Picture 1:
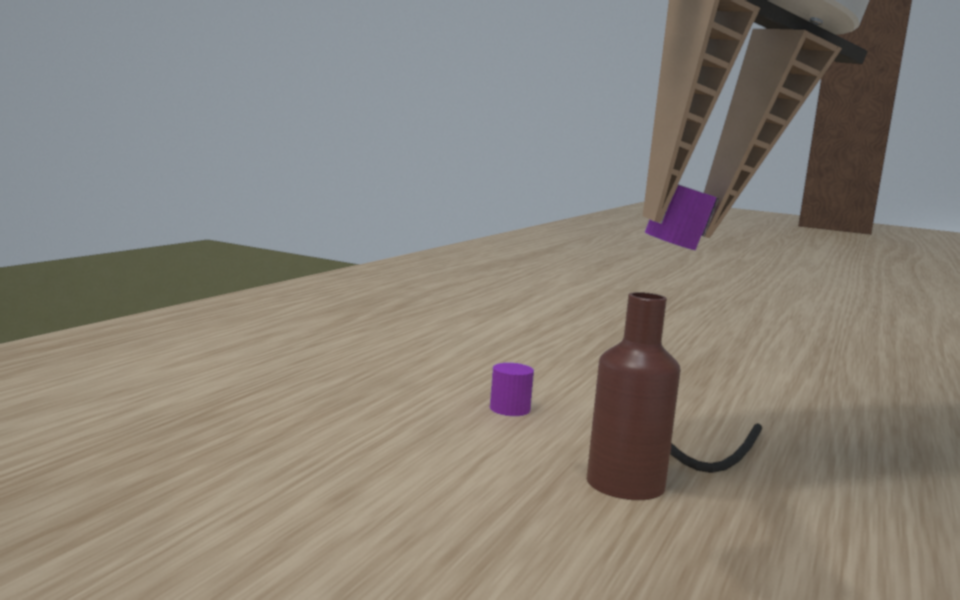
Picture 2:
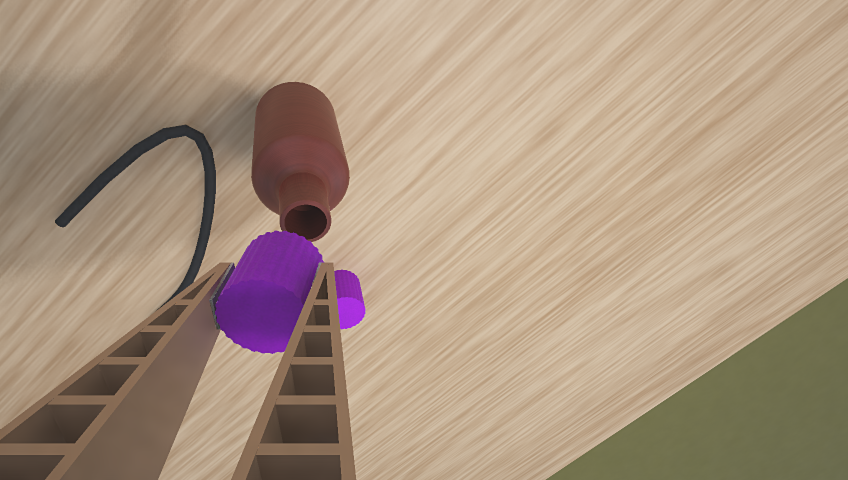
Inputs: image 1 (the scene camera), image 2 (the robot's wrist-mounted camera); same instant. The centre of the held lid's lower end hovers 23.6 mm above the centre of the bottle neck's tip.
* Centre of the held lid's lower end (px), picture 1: (669, 241)
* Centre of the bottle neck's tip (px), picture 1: (647, 295)
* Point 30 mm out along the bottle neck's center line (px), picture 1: (655, 225)
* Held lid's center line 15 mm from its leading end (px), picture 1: (683, 207)
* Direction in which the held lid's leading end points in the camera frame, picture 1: [-0.31, 0.93, 0.20]
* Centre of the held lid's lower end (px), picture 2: (284, 265)
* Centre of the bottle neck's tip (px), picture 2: (305, 222)
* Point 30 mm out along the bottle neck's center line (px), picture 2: (311, 281)
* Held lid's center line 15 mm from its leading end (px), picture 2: (271, 298)
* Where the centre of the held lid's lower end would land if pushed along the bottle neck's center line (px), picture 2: (283, 220)
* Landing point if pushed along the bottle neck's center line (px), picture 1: (663, 296)

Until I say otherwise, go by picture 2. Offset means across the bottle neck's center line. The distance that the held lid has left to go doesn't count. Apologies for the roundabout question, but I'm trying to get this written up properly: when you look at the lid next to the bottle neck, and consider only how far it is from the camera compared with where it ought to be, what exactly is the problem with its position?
It's too close to the camera

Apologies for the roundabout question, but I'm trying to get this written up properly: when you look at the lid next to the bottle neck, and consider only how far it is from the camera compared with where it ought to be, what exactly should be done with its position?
Move it farther from the camera

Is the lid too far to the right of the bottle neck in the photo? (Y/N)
N

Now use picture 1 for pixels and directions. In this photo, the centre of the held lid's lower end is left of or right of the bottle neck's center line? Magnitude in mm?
6 mm right

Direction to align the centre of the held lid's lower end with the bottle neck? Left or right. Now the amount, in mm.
6 mm left

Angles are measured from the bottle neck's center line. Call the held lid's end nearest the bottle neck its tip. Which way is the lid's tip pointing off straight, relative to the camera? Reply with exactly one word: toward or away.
toward

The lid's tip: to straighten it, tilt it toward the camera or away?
Away, by 4°.
